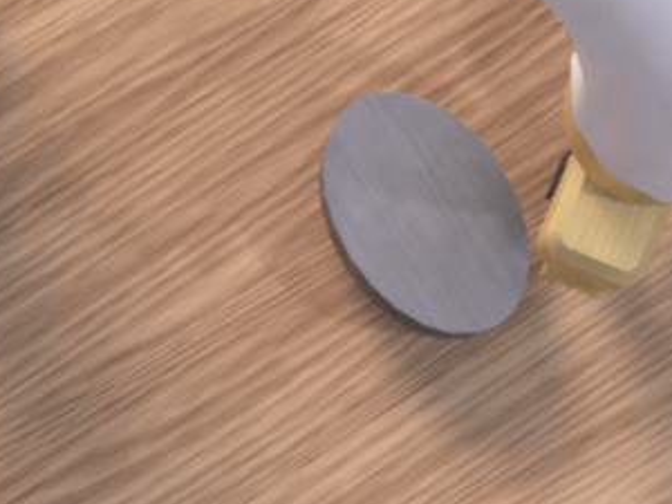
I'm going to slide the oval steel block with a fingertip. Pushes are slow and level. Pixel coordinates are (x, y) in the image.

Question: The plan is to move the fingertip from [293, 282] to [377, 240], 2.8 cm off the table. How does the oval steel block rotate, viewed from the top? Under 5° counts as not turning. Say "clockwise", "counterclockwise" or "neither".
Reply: neither
